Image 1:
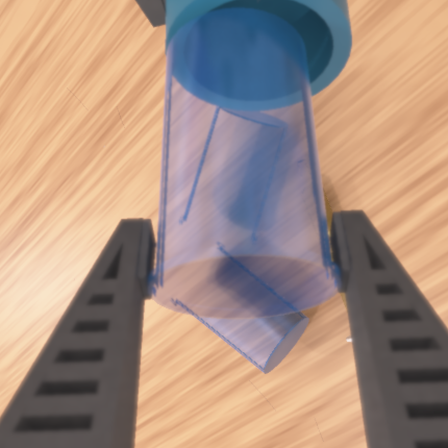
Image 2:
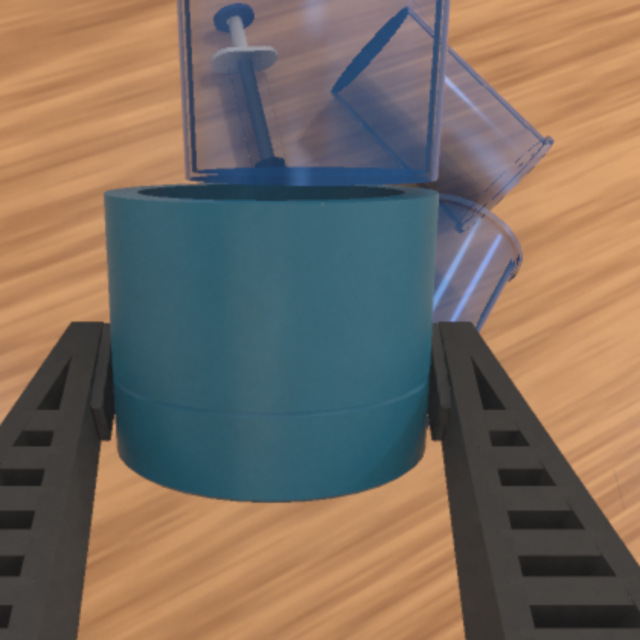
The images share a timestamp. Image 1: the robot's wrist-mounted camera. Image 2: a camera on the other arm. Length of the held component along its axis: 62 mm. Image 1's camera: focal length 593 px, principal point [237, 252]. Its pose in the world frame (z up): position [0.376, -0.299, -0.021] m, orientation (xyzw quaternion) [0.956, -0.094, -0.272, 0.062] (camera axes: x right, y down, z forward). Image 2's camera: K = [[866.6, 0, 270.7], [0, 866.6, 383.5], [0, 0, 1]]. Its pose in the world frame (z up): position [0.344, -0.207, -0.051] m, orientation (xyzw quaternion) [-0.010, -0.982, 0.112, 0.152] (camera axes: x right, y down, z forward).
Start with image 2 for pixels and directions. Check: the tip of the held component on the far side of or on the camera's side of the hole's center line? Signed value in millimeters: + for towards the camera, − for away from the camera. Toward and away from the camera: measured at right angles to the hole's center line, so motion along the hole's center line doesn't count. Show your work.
Image 2: leading end at [310, 178], hole at [271, 190]
Image 1: leading end at [236, 61], hole at [258, 54]
Let g be the gap along the axis, d the offset away from image 2's camera, and s the offset to the right in image 2
s ≈ 5.6 mm
In image 2 it looks 1.7 mm out along the axis: 1.0 g + 0.06 d = 1.7
In image 1 it looks 1.2 mm out along the axis: 0.75 g + 0.65 d + 0.13 s = 1.2
Solving: g = 1.8 mm, d = -1.3 mm
Answer: 1.3
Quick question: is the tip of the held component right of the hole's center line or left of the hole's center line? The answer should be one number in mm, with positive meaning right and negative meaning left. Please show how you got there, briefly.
Leading end at [310, 178], hole at [271, 190]
Gap along the axis ≈ 1.8 mm
Pushed straight in, it lands at [310, 191]
Its miss has a component of 39.1 px right
Scale that way ≈ 7.0 px/mm
Offset = 39.1 / 7.0 = 5.6 mm
Answer: 5.6
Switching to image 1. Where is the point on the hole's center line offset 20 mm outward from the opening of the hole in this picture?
[261, 119]
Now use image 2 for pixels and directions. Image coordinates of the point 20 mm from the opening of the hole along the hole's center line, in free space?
[271, 42]
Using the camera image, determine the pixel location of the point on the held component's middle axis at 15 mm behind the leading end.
[311, 65]
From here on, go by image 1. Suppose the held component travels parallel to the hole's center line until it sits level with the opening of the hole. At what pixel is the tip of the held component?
[236, 55]
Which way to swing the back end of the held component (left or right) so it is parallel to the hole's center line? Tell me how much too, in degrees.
0°
